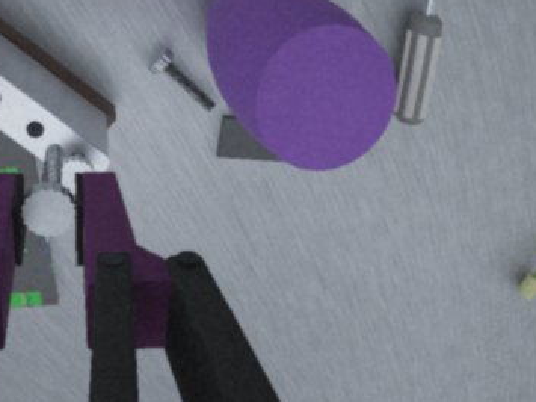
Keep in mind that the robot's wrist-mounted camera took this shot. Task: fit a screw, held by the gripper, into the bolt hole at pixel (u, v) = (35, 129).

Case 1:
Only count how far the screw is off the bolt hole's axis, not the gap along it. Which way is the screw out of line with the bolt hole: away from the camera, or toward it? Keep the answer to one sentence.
It is out of line toward the camera.
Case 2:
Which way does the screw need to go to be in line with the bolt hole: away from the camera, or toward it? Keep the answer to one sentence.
It needs to go away from the camera.
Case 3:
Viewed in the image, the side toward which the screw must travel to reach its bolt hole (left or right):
Left
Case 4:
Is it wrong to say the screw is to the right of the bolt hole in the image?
No
